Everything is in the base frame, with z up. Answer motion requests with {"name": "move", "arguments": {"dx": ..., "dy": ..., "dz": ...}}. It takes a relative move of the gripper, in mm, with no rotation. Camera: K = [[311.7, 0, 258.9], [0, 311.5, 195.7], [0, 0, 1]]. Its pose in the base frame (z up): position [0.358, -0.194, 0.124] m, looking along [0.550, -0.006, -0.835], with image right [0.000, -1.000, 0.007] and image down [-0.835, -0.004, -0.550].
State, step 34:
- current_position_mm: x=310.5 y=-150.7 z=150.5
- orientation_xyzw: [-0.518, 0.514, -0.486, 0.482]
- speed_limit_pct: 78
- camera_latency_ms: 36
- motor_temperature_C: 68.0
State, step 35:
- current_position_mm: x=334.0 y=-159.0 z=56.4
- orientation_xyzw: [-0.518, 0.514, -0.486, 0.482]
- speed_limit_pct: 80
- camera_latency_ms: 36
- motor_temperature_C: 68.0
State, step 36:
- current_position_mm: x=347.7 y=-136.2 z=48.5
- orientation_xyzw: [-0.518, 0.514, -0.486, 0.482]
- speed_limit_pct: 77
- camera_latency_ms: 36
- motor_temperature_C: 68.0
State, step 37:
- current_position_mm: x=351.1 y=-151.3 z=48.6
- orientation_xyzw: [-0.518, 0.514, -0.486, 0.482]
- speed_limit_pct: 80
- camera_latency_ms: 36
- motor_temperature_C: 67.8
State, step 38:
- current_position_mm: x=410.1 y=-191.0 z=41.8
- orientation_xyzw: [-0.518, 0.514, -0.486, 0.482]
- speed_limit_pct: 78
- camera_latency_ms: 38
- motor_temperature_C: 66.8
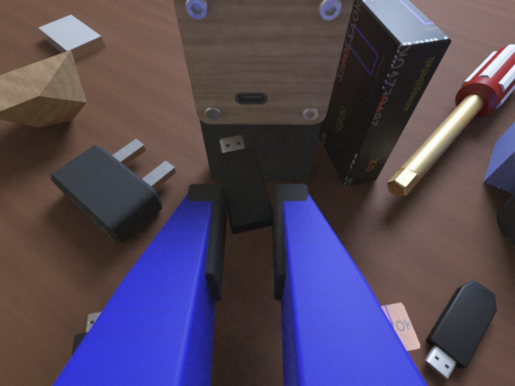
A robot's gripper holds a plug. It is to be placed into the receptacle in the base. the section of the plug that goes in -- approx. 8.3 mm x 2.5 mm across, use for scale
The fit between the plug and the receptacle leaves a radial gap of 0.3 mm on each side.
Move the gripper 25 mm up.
{"name": "move", "arguments": {"dx": 0.0, "dy": 0.0, "dz": 25.0}}

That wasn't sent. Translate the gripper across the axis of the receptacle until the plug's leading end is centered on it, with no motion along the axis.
{"name": "move", "arguments": {"dx": 0.0, "dy": -7.0, "dz": 14.5}}
